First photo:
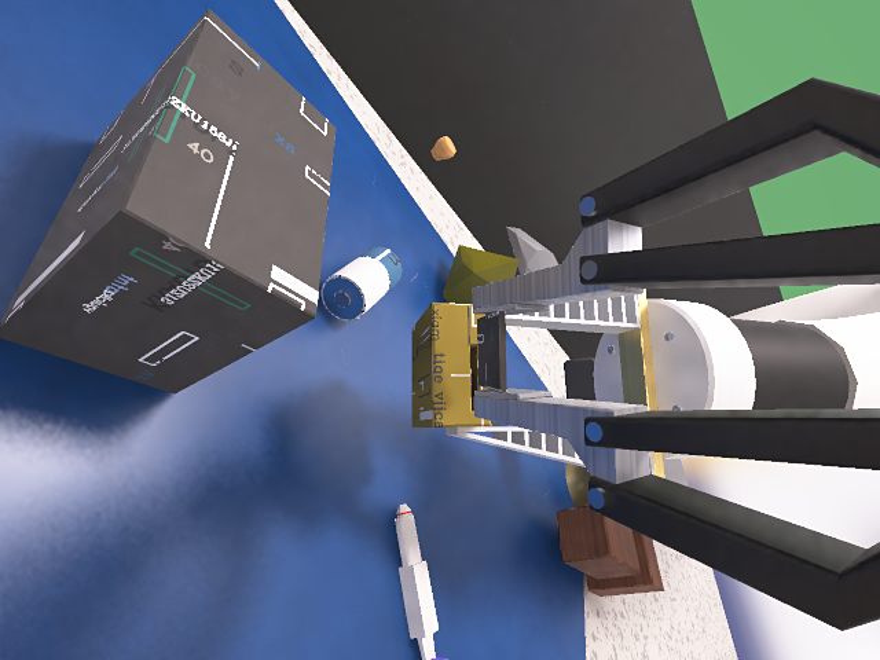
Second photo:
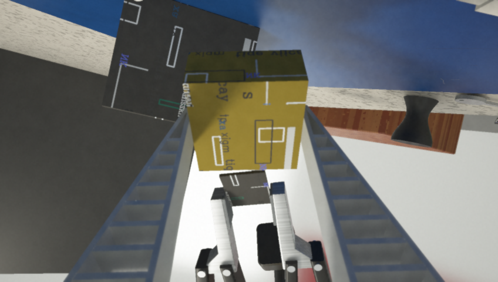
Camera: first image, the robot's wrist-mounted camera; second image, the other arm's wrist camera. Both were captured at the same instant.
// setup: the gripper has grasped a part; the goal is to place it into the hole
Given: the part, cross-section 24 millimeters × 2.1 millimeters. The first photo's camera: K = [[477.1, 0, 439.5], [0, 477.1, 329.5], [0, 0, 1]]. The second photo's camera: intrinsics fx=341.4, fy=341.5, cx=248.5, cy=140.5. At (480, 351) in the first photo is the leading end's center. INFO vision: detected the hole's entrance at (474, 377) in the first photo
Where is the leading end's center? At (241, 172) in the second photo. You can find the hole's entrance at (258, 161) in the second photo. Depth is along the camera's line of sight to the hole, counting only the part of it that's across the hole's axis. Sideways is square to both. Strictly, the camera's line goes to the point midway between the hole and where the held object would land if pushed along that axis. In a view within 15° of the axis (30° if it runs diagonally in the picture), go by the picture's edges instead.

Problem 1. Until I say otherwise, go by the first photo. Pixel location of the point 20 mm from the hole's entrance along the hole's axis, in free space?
(491, 371)
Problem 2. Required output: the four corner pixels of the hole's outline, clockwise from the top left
(470, 345), (477, 345), (479, 411), (472, 411)
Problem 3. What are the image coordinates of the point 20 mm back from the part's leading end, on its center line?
(493, 351)
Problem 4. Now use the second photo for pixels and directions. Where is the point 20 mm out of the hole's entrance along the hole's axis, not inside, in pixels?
(258, 186)
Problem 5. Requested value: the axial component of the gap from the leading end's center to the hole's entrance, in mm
8.3
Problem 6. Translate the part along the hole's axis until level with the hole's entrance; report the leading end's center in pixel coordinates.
(241, 162)
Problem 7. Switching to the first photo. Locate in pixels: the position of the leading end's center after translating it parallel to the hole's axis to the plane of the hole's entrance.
(474, 355)
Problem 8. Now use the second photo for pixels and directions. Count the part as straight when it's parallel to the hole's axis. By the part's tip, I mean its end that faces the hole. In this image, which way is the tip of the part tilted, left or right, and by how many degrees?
Left, 9 degrees
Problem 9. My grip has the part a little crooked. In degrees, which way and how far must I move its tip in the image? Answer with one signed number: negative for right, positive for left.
-9°
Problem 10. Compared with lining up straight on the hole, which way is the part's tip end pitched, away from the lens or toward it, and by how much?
Toward the lens, 5°
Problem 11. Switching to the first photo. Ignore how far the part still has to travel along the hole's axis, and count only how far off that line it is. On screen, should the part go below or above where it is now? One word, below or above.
below
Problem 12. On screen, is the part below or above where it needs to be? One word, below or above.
above
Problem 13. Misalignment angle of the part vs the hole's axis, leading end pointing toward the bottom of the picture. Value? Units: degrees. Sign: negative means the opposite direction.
-6
